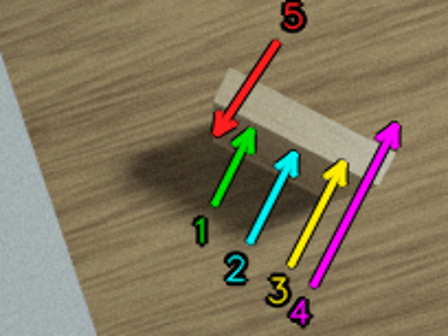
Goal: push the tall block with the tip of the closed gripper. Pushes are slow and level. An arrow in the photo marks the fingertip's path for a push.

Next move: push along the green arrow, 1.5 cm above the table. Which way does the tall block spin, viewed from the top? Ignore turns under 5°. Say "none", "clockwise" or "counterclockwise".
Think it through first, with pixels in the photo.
The push goes from (214, 203) to (250, 131).
In the photo, it goes mostly up.
The center of mass is at (289, 146). Projected to the push's height, it's at (281, 157).
The push's line passes left of the center of mass.
Pushing up, left of the center of mass, turns it clockwise.
Answer: clockwise
